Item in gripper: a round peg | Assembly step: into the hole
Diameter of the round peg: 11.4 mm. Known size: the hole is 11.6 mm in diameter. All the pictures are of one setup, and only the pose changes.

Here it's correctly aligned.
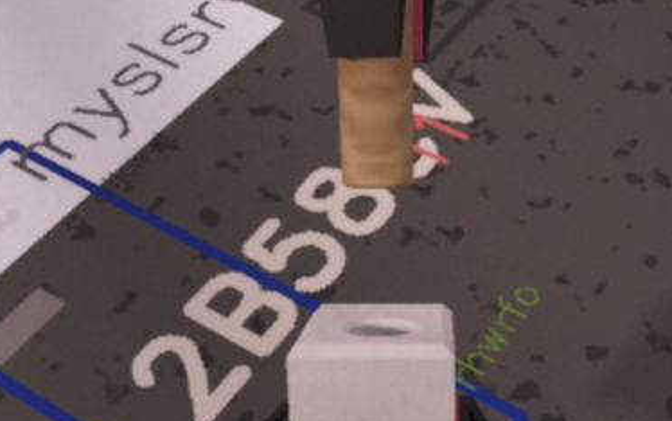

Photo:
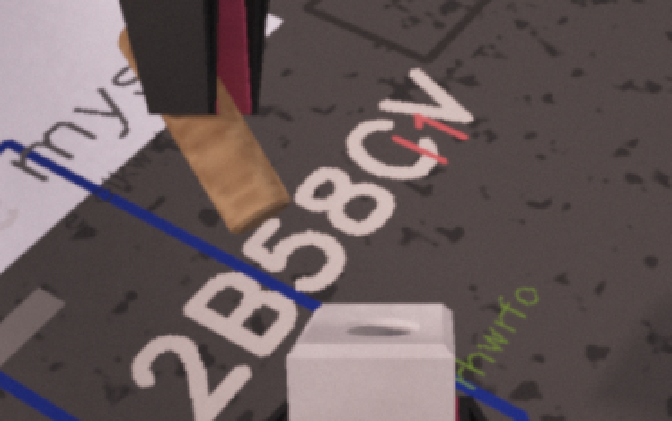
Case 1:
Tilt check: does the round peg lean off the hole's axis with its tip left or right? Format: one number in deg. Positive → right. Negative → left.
29.0
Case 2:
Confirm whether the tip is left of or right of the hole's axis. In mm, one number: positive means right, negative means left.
-18.6
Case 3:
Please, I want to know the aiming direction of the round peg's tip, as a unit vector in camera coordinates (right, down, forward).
[0.51, 0.85, 0.12]

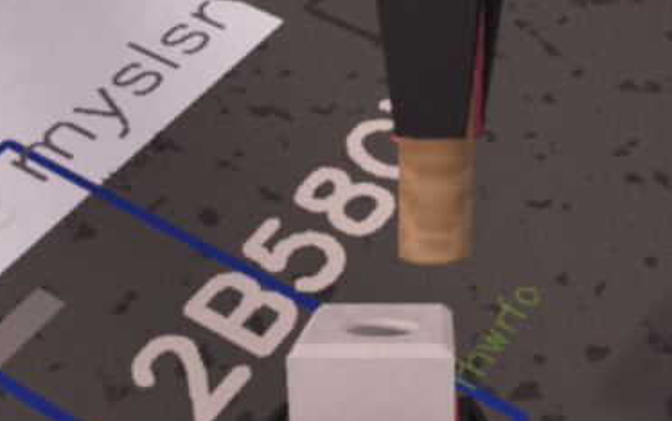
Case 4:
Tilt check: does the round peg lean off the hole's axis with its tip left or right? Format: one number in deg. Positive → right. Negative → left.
-0.8
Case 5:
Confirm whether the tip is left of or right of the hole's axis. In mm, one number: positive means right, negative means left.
8.9
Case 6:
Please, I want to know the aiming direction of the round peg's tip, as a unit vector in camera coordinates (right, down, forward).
[-0.01, 0.95, 0.31]

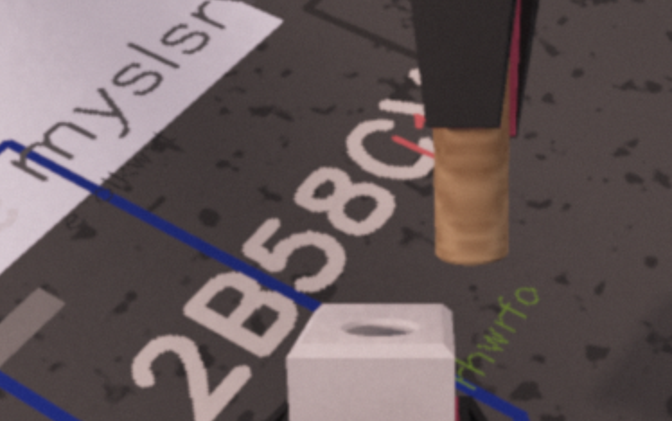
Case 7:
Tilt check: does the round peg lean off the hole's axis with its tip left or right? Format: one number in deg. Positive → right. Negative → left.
1.3
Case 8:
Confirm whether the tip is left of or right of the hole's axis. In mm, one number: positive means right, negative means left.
14.8
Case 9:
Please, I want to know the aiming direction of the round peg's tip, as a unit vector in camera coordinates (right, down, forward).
[0.02, 0.91, 0.40]

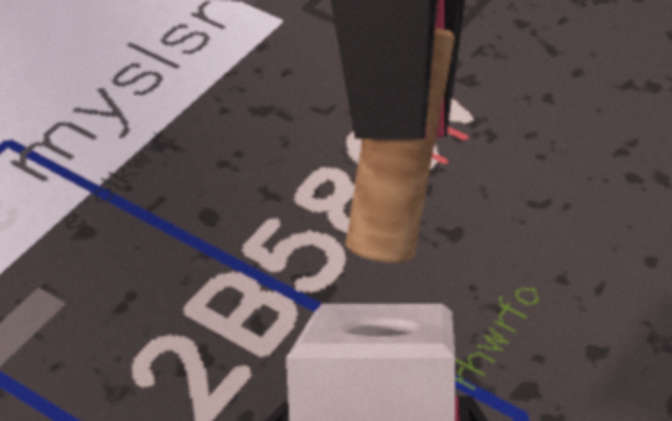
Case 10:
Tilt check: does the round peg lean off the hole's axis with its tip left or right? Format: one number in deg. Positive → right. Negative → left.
-10.5
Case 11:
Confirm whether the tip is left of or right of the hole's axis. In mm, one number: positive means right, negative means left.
0.0
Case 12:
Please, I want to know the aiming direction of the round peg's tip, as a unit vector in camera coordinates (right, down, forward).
[-0.19, 0.91, 0.37]

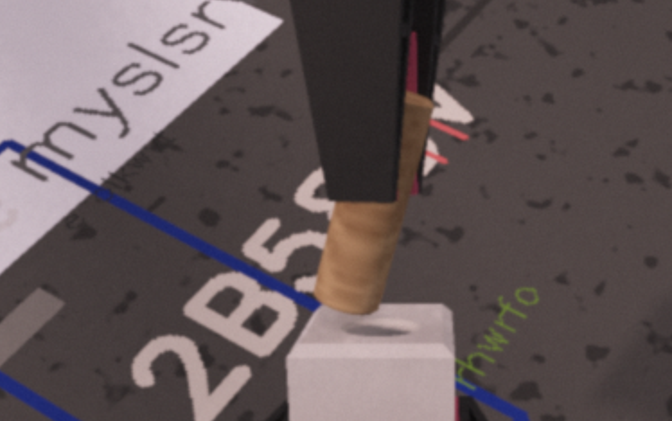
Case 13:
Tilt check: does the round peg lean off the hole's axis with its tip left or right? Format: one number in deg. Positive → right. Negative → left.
-15.5
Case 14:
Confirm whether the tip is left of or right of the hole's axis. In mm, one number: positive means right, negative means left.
-5.8
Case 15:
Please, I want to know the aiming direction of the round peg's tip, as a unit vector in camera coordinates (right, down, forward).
[-0.28, 0.88, 0.39]

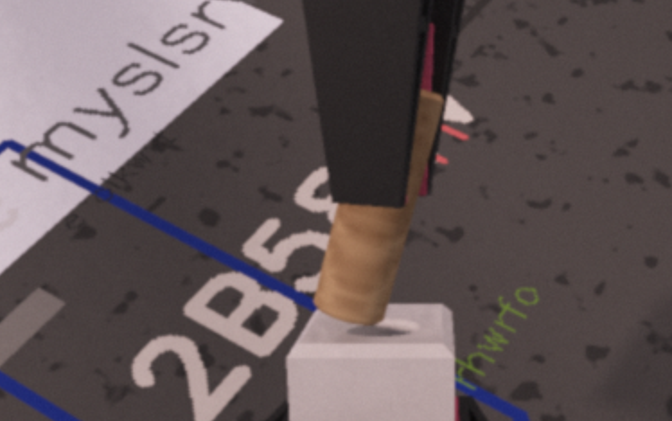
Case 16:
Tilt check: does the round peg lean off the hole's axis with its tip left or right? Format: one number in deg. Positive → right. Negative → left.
-15.9
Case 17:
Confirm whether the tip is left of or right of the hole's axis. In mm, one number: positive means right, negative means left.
-5.2
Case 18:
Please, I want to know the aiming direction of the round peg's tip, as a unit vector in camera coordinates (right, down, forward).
[-0.28, 0.90, 0.33]

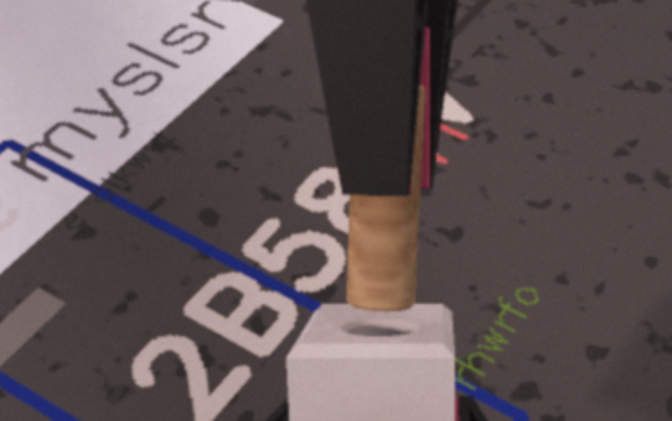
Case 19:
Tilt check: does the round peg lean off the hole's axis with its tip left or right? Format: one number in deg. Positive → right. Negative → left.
-3.2
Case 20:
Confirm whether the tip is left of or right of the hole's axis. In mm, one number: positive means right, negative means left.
0.1
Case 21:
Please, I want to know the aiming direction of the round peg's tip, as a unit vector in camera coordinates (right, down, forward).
[-0.06, 0.96, 0.29]
